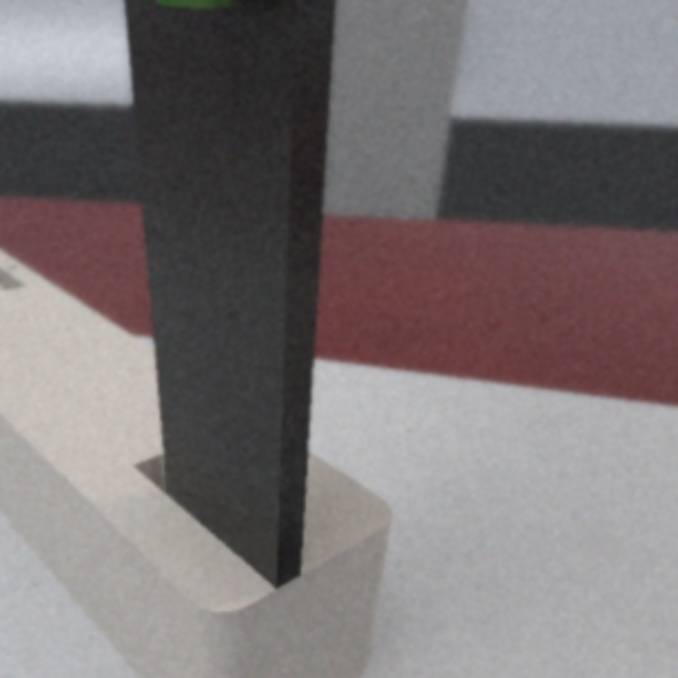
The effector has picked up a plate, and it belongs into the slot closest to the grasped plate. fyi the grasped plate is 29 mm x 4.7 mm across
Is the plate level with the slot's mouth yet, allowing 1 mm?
yes

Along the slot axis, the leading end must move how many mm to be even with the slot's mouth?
0.2 mm

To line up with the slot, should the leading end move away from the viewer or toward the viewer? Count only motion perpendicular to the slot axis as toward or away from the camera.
away

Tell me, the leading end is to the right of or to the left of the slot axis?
right

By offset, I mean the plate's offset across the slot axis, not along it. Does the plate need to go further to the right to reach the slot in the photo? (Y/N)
N

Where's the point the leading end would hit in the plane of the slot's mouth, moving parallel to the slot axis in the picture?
[229, 533]

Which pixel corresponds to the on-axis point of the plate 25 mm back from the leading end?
[226, 391]

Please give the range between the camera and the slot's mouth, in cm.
12.0 cm

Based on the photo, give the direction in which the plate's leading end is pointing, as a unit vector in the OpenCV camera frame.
[-0.01, 0.79, 0.61]

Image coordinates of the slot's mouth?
[194, 499]

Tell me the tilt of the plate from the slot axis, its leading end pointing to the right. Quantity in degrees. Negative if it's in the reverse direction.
0

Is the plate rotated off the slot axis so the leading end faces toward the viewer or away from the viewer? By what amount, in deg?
0 degrees

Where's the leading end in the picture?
[229, 532]
